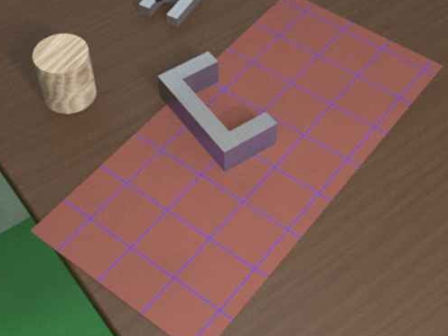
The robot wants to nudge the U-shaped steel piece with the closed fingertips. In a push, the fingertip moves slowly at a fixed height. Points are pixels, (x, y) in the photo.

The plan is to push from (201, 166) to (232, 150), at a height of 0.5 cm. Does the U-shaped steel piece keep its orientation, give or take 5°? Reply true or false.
false
